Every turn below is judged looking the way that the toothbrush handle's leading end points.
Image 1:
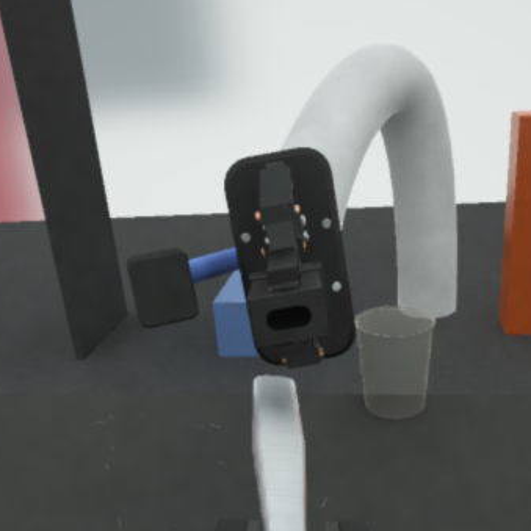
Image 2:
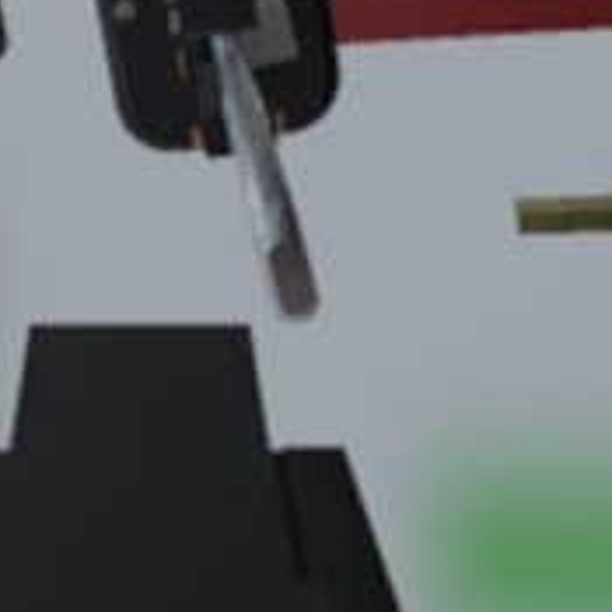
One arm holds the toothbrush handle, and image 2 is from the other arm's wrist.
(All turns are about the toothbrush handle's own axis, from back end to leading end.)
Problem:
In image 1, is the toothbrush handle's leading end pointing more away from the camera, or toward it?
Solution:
away
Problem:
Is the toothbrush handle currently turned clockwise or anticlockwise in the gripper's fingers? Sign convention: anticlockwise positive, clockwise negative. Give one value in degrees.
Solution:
-5
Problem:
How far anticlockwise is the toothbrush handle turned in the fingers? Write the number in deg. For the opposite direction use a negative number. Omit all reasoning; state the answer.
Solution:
-5
